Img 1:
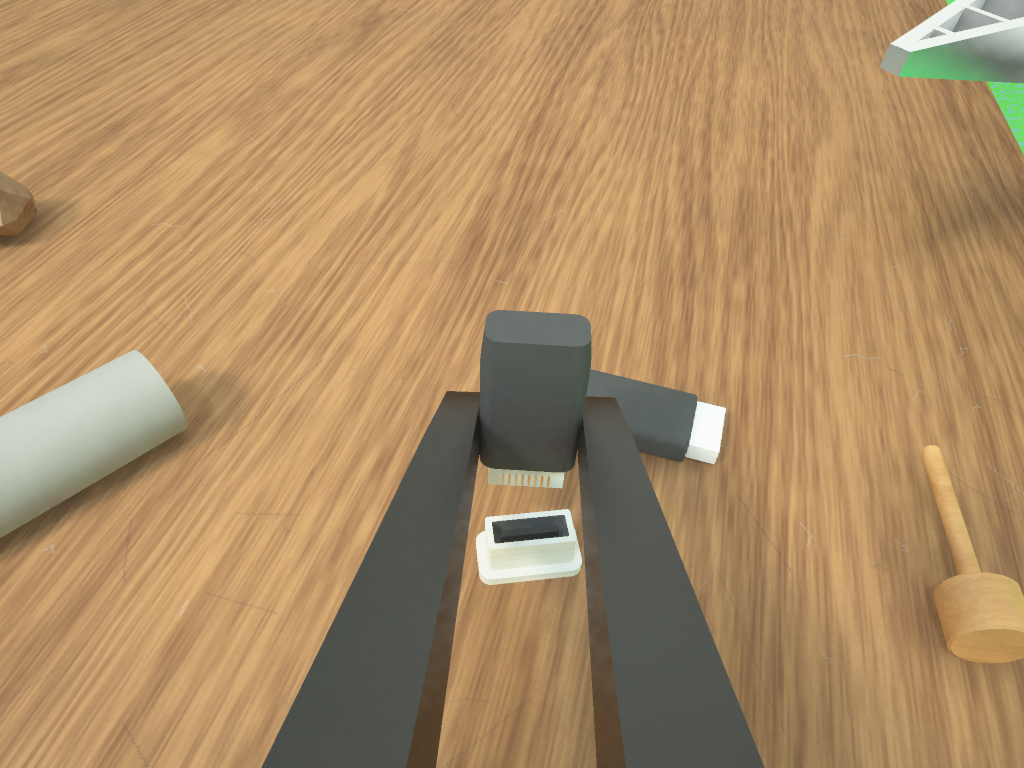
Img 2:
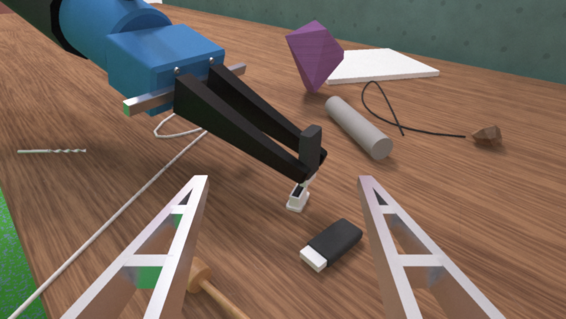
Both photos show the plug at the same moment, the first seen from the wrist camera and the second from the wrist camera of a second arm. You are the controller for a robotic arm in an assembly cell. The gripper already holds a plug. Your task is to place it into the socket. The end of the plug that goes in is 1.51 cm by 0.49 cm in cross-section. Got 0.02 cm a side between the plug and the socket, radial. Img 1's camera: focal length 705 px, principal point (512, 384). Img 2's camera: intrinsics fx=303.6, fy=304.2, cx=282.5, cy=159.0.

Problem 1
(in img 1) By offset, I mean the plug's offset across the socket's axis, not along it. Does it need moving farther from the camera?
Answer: No.
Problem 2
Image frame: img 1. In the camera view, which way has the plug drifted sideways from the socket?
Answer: To the left
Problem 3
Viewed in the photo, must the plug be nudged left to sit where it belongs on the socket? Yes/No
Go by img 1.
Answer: No
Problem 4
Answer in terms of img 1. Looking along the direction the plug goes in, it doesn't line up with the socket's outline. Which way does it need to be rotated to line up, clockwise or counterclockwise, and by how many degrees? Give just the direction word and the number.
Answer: counterclockwise 10
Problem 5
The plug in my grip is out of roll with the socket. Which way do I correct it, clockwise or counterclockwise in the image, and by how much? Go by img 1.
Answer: Counterclockwise, by 10°.
